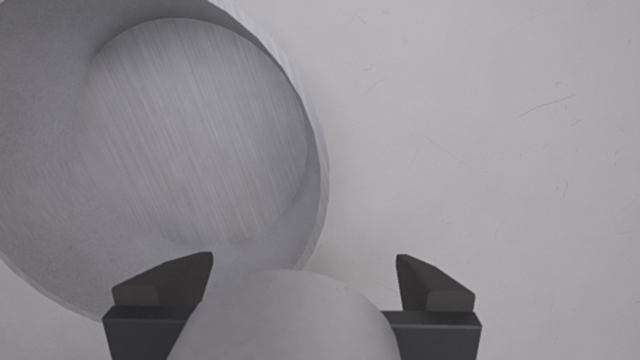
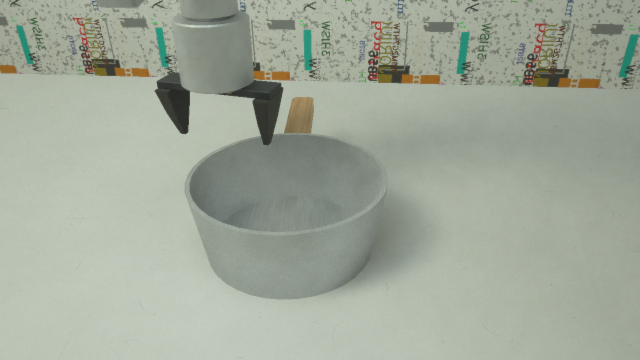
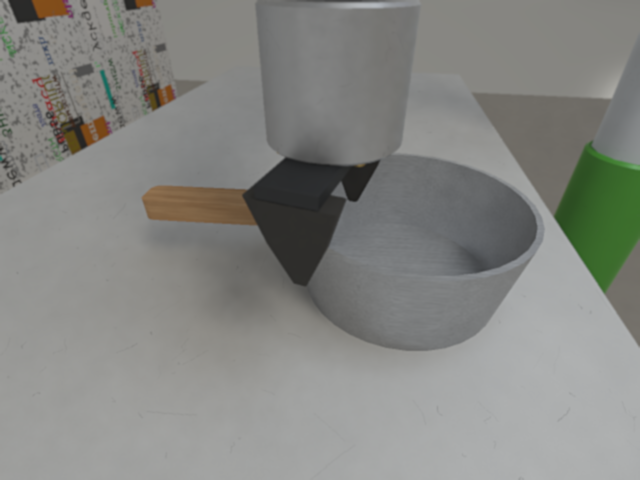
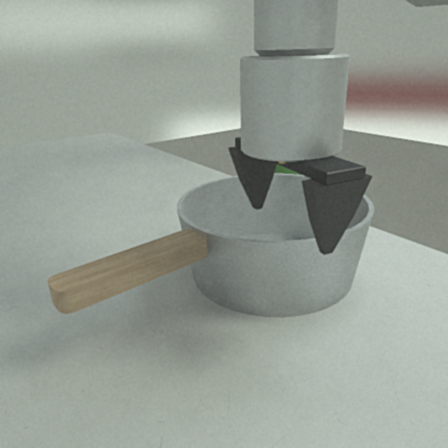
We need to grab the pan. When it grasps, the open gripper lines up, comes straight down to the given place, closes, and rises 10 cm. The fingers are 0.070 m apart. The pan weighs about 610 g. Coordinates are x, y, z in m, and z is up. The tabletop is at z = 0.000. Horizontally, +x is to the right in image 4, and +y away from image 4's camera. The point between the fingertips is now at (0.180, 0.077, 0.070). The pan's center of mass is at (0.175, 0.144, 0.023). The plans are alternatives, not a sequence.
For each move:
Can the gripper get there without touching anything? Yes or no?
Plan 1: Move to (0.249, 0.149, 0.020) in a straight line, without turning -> No
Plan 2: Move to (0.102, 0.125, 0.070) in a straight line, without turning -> Yes
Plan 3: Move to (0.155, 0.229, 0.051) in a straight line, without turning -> No
